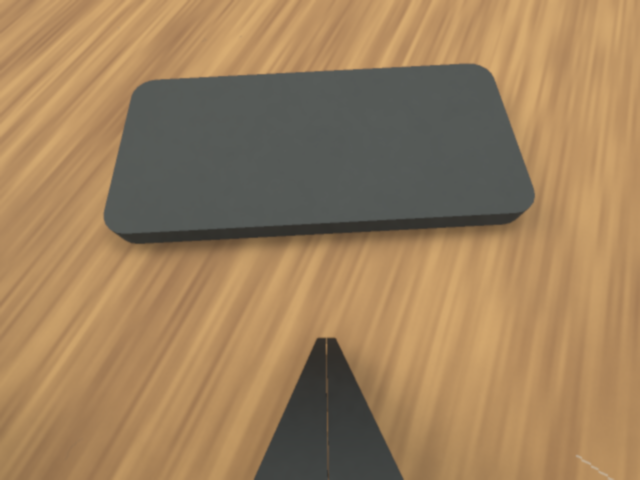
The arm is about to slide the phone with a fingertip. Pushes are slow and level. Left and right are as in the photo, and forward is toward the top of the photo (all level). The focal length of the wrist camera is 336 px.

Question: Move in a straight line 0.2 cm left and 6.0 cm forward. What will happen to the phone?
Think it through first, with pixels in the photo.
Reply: The push goes from (326, 343) to (320, 180).
In the photo, it goes mostly up.
The center of mass is at (316, 146).
The push's line passes through the center of mass.
Pushing up, through the center of mass, slides it with almost no turn.
Answer: It slides along with almost no turn.

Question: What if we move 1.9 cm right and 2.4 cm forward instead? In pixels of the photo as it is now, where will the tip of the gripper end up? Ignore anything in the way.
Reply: (382, 270)

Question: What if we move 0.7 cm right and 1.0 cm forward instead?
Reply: (348, 310)

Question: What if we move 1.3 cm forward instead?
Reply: (326, 302)

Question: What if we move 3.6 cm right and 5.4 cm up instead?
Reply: (549, 303)
